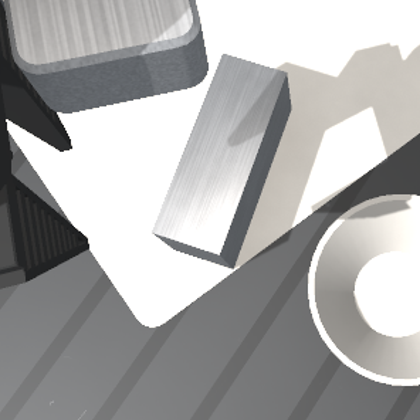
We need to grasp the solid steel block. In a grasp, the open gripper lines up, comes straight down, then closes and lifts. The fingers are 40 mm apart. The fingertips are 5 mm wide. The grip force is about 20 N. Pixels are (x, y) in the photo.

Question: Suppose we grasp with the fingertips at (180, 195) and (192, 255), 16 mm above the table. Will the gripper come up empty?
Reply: Yes.
